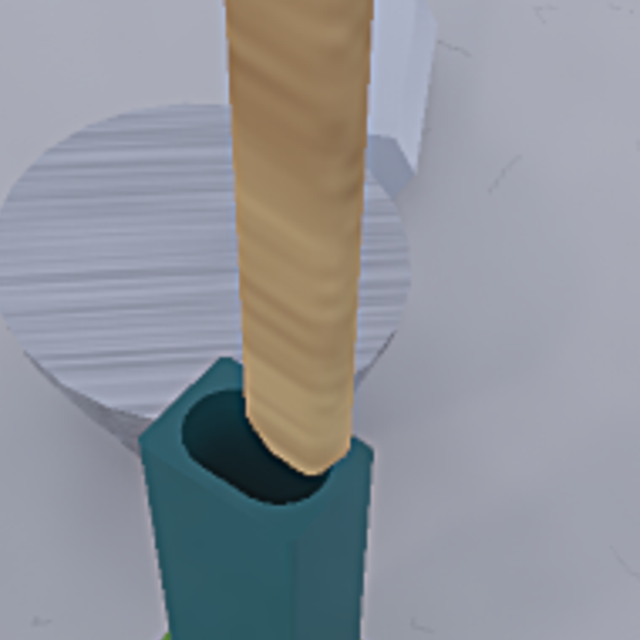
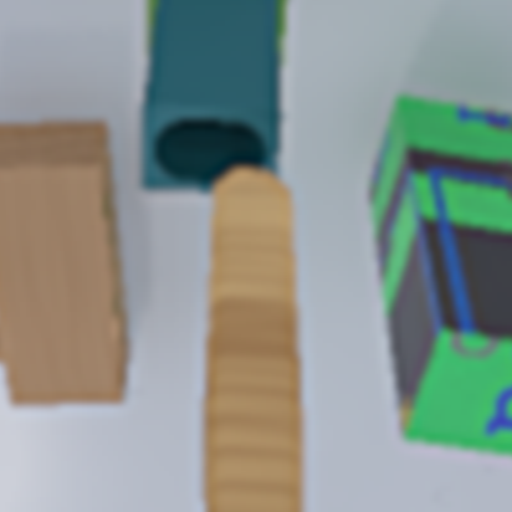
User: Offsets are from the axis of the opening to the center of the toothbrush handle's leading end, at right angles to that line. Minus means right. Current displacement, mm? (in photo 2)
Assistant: -6 mm
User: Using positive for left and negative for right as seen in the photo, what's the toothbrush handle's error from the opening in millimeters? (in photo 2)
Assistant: -6 mm
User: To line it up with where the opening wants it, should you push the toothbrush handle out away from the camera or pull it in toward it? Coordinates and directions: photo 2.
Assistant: Pull in
